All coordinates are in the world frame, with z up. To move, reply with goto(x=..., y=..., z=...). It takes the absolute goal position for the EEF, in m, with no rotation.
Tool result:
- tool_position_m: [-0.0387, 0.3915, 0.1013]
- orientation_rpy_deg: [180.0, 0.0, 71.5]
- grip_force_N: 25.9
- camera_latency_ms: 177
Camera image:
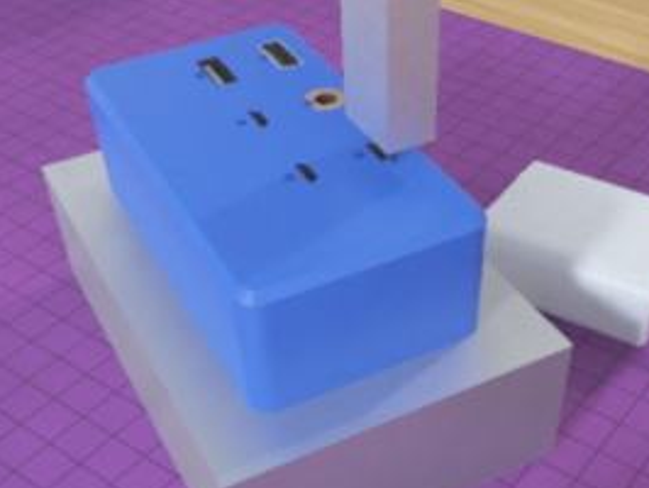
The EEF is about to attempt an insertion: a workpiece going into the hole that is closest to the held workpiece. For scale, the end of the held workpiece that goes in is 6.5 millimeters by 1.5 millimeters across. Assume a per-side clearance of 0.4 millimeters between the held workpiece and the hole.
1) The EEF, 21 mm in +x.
goto(x=-0.0177, y=0.3915, z=0.1013)
